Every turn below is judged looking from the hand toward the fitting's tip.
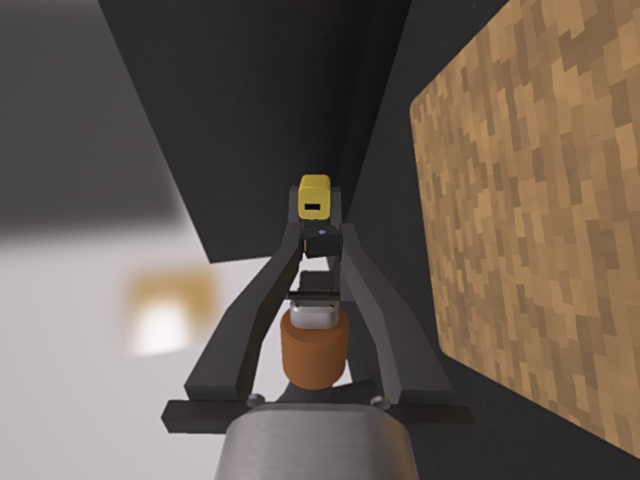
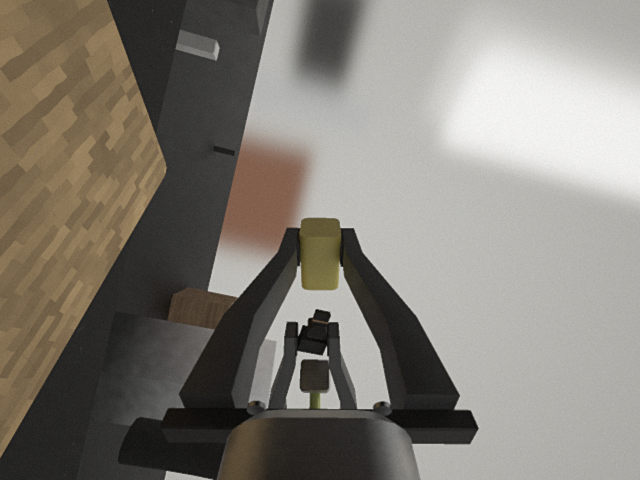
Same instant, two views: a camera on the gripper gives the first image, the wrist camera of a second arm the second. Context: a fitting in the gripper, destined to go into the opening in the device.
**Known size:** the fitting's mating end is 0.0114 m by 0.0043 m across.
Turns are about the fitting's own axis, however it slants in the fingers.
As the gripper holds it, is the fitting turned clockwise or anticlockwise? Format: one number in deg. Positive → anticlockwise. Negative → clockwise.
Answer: 0
